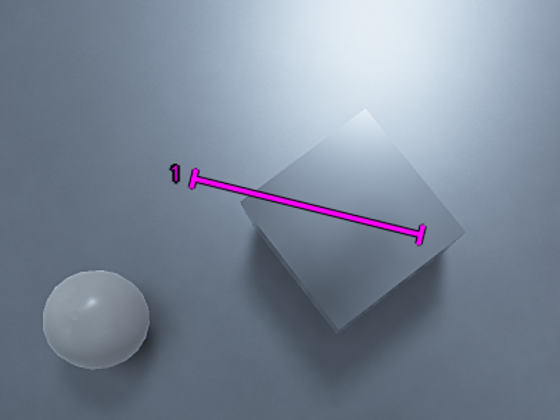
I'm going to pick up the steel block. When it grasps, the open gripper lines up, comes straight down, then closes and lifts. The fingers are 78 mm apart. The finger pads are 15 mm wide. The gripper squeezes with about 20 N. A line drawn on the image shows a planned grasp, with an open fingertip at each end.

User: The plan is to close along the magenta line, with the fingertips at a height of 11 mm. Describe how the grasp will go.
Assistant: A finger hits the steel block on the way in.
